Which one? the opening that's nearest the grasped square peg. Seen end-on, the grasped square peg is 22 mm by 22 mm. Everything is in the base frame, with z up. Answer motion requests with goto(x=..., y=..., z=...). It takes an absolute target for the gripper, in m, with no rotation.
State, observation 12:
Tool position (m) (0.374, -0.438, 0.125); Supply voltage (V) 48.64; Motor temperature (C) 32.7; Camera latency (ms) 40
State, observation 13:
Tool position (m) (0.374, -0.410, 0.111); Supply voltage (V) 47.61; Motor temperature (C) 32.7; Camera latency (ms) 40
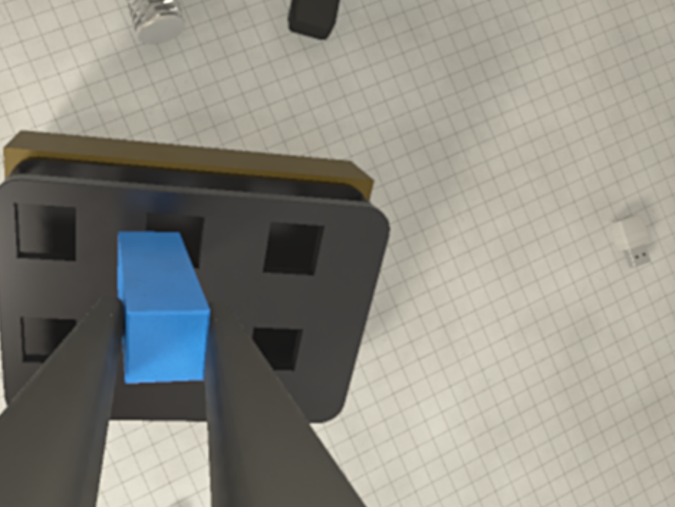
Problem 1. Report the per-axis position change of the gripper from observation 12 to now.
(0.000, 0.028, -0.014)
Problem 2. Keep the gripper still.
goto(x=0.374, y=-0.410, z=0.111)
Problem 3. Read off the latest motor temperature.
32.7 C
